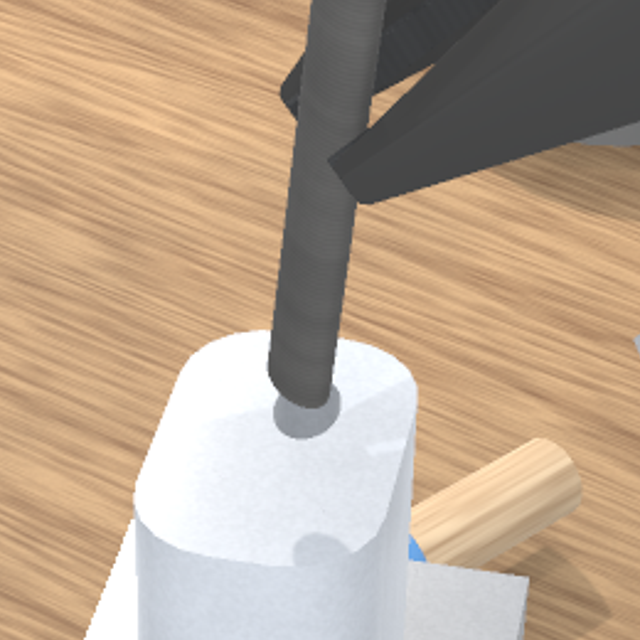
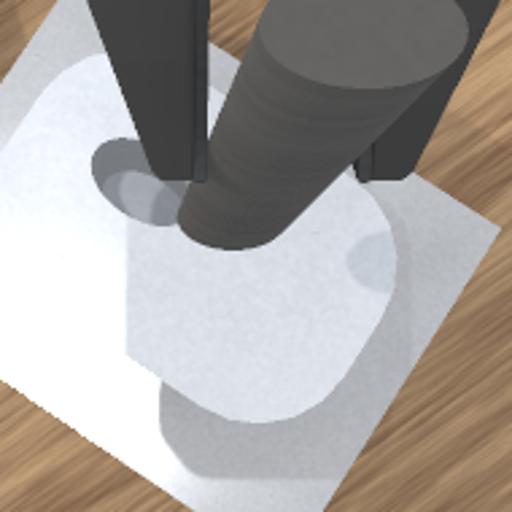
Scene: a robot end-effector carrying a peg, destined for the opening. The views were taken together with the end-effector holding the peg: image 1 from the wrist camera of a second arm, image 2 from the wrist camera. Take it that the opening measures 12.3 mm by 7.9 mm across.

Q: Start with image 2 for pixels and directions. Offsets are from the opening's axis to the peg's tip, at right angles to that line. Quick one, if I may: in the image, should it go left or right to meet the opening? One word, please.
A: left
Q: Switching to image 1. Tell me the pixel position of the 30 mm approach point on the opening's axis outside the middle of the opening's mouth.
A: (312, 195)
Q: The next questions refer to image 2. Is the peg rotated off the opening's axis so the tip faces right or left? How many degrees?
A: left, 3 deg
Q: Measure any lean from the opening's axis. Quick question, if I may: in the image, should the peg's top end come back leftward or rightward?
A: It should come back 3° leftward.
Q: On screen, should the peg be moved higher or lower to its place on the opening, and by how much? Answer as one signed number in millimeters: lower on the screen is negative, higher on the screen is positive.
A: +4.9 mm
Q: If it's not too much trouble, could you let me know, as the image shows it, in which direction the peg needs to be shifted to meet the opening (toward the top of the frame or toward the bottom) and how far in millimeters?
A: Toward the top of the frame, 4.9 mm
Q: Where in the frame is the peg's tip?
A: (232, 217)
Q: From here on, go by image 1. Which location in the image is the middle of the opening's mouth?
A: (307, 407)
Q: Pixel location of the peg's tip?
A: (298, 379)
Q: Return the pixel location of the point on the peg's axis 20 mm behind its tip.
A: (317, 234)
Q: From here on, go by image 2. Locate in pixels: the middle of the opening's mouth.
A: (143, 181)
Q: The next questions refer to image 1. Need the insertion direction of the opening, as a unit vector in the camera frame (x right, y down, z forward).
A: [-0.02, 0.78, 0.63]
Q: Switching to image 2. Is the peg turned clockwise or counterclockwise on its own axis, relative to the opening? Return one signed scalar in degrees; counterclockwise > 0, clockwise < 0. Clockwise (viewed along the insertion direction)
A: 33
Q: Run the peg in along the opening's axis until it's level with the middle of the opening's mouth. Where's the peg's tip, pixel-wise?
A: (225, 227)
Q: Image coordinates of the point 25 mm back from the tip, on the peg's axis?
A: (266, 168)
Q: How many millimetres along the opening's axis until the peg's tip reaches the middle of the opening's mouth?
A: 11.7 mm
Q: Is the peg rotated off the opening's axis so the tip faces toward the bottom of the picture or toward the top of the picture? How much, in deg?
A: down, 4 deg
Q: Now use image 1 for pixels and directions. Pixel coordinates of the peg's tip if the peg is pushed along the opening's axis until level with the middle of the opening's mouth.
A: (296, 459)
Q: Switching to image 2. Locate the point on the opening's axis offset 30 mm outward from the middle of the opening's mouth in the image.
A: (140, 142)
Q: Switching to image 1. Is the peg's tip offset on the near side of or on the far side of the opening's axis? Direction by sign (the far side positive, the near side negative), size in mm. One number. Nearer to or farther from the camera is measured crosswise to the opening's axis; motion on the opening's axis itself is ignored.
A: -9.9
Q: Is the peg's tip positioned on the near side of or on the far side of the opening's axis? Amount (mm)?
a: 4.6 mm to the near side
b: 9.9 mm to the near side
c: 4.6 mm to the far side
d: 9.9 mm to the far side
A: b
